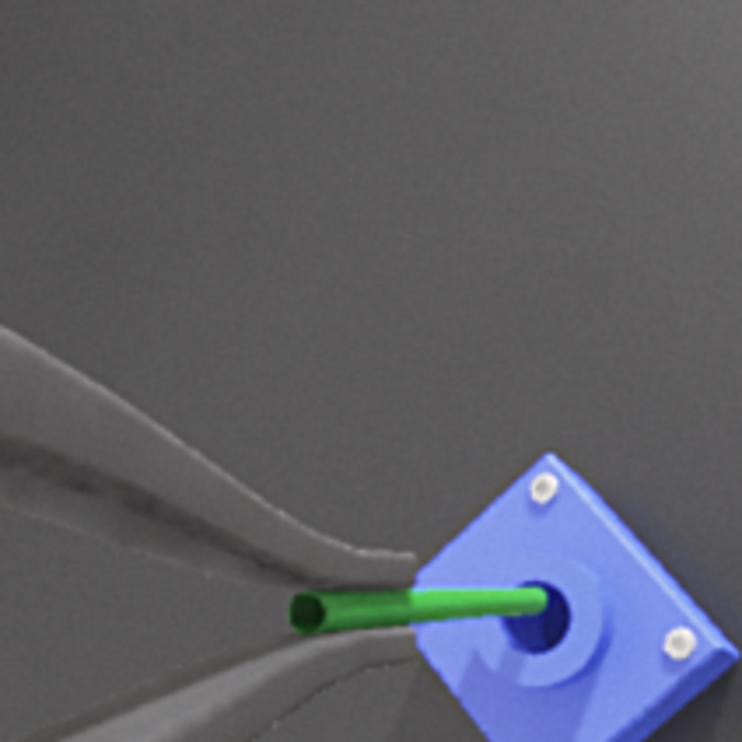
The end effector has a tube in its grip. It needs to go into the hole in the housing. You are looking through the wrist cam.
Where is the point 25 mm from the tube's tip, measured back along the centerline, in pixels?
(492, 602)
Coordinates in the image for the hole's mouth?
(534, 617)
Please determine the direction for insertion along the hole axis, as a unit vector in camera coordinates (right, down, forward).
[0.35, 0.14, 0.93]
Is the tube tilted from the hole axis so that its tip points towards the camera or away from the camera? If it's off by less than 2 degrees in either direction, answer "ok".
away
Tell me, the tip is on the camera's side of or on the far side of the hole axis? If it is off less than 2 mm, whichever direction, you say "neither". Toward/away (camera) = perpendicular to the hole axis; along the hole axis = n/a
neither
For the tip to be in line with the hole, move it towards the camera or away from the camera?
towards
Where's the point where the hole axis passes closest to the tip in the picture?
(534, 617)
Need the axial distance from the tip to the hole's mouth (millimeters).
0
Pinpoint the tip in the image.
(534, 600)
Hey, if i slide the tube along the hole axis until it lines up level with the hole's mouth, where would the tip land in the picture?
(534, 600)
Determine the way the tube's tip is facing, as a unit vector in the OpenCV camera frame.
[0.34, 0.02, 0.94]
